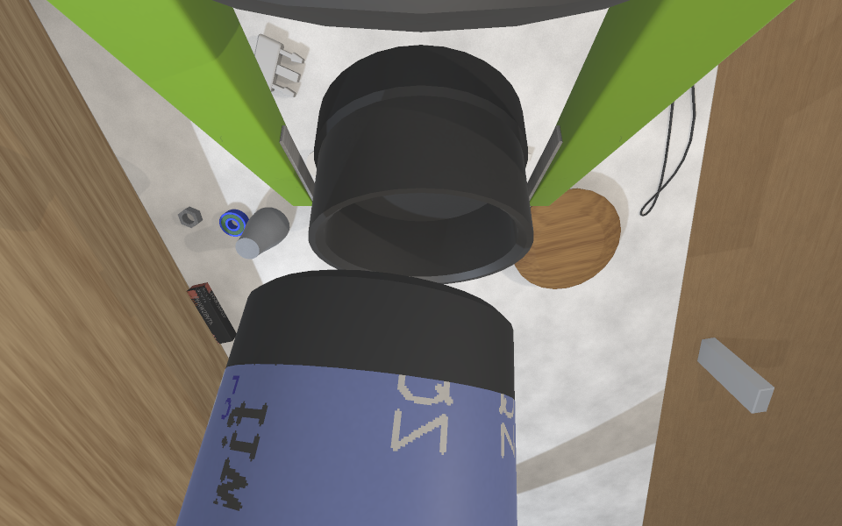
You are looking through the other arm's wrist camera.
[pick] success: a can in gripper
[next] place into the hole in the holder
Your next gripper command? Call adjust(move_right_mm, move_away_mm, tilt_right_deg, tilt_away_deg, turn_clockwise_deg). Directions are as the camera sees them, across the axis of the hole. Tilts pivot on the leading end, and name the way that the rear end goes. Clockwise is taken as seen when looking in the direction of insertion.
adjust(8.8, 17.8, 5, 2, 0)
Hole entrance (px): [420, 250]
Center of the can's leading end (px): [384, 317]
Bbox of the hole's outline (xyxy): [323, 198, 518, 281]
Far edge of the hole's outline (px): [417, 281]
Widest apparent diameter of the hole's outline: 195 px
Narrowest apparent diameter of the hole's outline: 83 px
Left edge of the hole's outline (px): [324, 248]
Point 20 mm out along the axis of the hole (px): [420, 318]
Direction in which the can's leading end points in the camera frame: [0.09, -0.90, 0.42]
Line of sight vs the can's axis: 74 degrees

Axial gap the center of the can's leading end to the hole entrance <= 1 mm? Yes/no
No
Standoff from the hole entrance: 24.2 mm
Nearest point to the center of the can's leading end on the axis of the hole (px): [420, 334]
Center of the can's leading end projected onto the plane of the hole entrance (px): [388, 219]
